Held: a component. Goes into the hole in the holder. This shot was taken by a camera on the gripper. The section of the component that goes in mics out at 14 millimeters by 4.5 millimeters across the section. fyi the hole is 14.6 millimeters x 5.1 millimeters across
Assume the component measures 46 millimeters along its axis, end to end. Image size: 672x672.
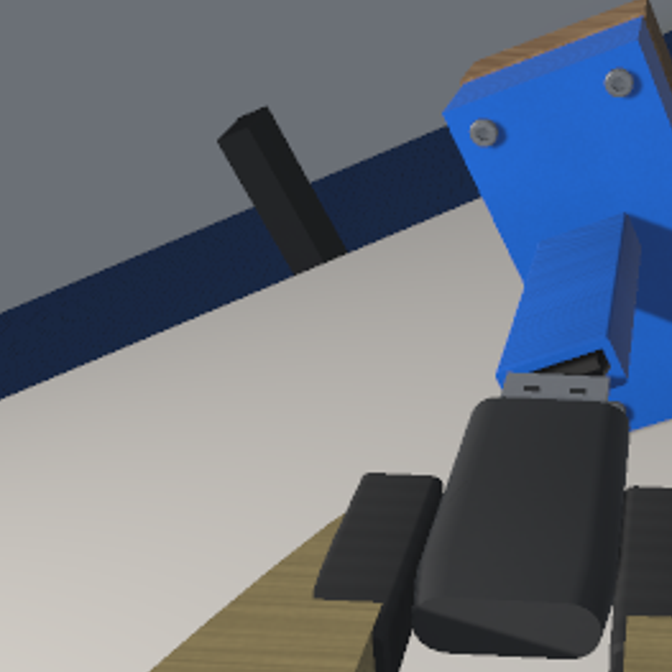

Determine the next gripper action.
Twist the component 23 degrees counterclockwise, as seen from its tail end. Then guide it straight in.
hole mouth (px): (561, 379)
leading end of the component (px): (558, 387)
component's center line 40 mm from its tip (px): (515, 588)
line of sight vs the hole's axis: 31 degrees
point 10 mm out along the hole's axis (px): (552, 418)
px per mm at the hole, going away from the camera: 6.1
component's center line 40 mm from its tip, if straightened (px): (515, 588)
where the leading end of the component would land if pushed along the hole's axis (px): (560, 379)
